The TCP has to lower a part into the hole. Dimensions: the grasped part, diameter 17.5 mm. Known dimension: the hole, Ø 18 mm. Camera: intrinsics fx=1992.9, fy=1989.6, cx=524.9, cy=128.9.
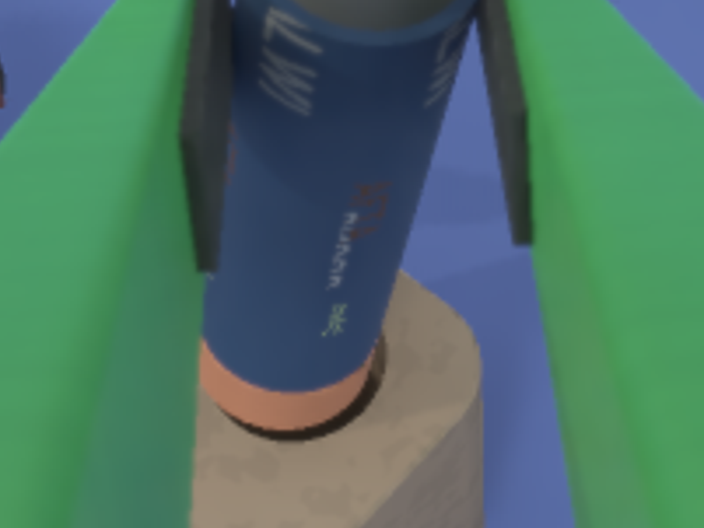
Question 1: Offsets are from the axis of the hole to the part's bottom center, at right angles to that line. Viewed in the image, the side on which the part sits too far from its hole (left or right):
Left
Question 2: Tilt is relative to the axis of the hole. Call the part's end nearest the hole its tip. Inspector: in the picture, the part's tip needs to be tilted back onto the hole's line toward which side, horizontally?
Right
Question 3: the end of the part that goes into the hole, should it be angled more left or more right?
right
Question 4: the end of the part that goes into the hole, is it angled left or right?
left
